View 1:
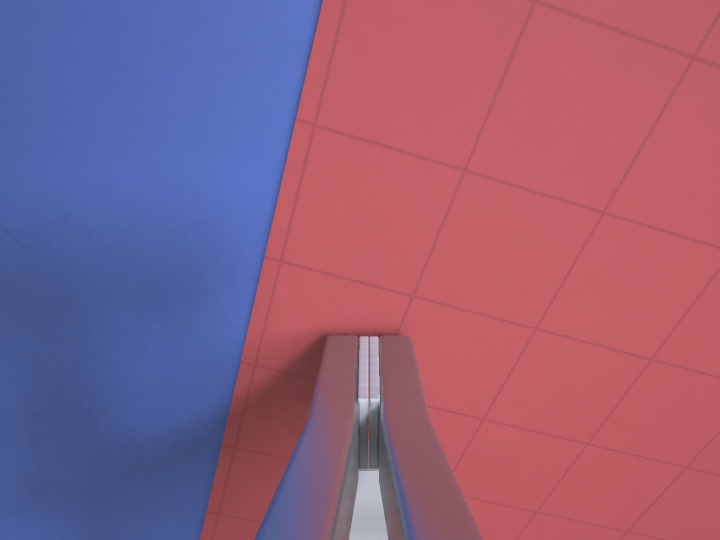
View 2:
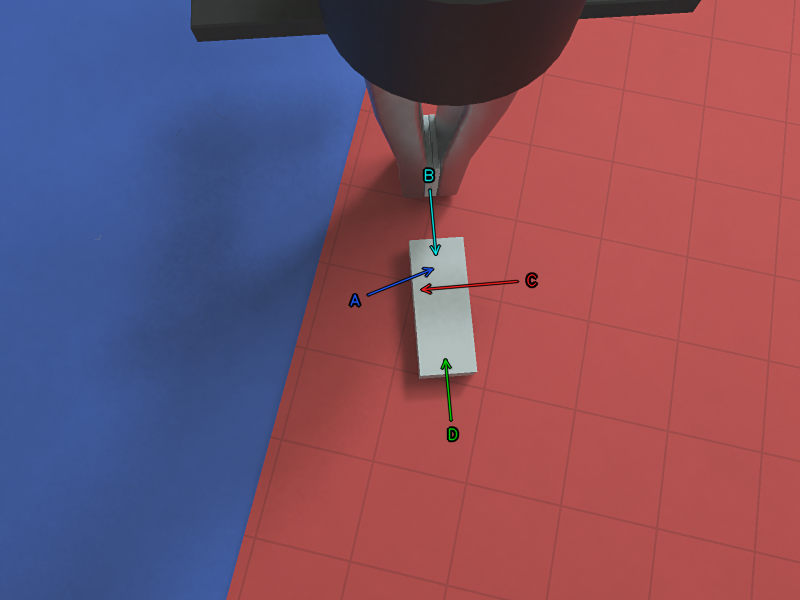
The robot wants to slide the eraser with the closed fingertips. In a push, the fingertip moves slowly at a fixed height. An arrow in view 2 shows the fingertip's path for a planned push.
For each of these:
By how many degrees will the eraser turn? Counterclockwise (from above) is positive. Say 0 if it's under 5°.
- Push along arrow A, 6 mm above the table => -28
